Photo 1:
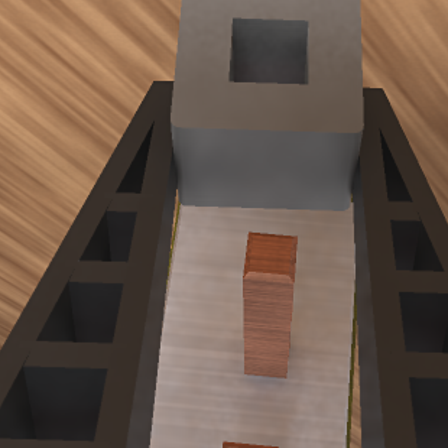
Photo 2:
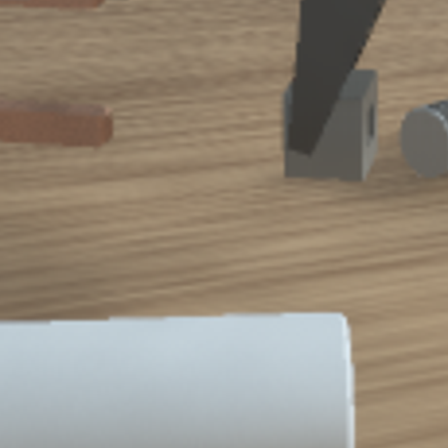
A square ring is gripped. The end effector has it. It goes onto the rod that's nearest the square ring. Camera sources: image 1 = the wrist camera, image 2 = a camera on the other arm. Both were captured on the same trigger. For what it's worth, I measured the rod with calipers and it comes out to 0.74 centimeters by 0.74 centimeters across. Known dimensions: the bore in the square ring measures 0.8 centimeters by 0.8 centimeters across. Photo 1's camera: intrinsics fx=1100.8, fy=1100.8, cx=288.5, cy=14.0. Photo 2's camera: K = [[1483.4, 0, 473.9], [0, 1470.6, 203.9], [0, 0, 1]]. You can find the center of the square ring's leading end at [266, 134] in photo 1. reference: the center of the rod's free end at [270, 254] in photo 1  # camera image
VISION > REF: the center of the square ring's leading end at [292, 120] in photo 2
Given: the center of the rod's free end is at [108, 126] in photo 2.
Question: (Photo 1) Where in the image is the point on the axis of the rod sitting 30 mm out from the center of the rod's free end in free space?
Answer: [273, 151]

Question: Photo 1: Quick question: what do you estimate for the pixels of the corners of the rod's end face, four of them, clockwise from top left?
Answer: [253, 235], [292, 238], [288, 275], [249, 271]

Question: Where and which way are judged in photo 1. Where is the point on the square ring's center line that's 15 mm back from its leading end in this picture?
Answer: [269, 60]

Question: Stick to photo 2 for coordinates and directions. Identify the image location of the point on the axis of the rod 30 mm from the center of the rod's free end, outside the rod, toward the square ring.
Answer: [244, 135]

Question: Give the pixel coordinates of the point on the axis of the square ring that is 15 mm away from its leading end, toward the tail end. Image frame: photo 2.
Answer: [361, 125]

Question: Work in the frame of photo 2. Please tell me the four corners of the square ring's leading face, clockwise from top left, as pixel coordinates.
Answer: [300, 64], [302, 145], [283, 178], [281, 94]

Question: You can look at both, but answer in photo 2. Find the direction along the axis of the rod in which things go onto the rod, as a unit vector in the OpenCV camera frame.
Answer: [-1.00, -0.06, 0.08]

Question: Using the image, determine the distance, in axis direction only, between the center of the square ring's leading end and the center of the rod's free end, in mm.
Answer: 40.3 mm

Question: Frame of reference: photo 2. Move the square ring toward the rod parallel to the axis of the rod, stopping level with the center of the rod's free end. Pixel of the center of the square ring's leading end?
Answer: [108, 109]

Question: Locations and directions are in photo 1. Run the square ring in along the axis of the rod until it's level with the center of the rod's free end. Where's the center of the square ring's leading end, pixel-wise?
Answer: [263, 278]

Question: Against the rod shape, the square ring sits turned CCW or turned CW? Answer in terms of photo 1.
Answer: CCW

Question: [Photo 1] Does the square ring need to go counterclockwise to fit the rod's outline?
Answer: No

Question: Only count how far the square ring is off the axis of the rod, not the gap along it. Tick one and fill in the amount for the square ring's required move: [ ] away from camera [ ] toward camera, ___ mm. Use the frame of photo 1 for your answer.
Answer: Away from camera, 3.7 mm

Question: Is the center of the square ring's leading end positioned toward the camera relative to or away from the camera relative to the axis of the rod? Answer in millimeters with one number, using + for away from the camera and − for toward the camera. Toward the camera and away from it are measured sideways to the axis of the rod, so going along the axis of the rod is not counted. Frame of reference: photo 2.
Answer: -0.6
